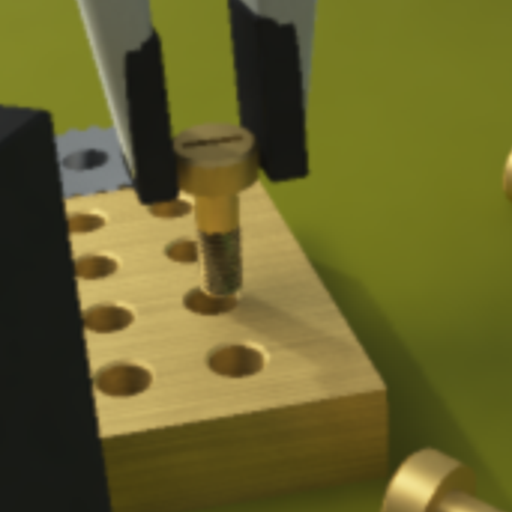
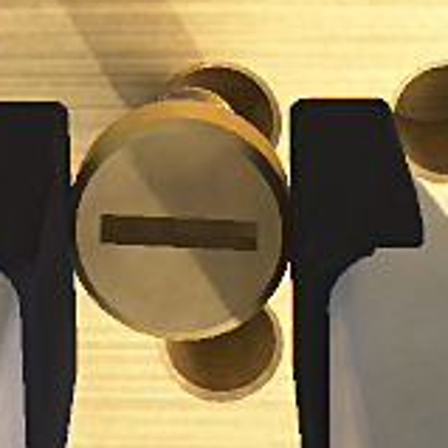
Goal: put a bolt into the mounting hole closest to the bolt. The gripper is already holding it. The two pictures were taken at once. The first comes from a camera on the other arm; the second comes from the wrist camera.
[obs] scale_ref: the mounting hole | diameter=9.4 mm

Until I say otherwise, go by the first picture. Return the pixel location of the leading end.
(221, 285)
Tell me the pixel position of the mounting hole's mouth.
(211, 299)
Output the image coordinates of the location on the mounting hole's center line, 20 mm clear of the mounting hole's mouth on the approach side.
(202, 203)
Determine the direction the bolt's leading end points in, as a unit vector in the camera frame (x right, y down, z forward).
[0.12, 0.88, 0.47]
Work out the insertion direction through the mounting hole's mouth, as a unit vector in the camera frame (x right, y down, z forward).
[0.14, 0.90, 0.41]
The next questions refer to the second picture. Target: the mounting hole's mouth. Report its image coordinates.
(216, 123)
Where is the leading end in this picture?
(191, 133)
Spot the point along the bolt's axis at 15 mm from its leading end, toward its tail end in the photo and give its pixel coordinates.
(185, 178)
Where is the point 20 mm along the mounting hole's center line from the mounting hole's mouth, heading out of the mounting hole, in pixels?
(216, 200)
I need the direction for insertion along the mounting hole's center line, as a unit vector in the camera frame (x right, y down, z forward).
[0.08, -0.17, 0.98]
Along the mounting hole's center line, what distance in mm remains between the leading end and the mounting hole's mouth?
2.5 mm
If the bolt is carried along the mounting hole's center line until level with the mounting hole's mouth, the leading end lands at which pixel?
(192, 124)
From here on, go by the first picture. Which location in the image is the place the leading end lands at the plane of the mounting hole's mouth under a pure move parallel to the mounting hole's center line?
(222, 297)
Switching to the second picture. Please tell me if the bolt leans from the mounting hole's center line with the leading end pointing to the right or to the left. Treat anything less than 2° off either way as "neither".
neither
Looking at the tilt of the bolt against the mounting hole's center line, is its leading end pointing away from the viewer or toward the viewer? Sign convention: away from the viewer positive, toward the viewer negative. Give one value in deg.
4
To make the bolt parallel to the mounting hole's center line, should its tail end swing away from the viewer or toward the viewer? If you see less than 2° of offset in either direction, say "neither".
Away
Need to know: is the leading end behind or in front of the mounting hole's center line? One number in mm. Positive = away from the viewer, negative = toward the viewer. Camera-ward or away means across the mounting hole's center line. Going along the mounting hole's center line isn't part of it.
0.2
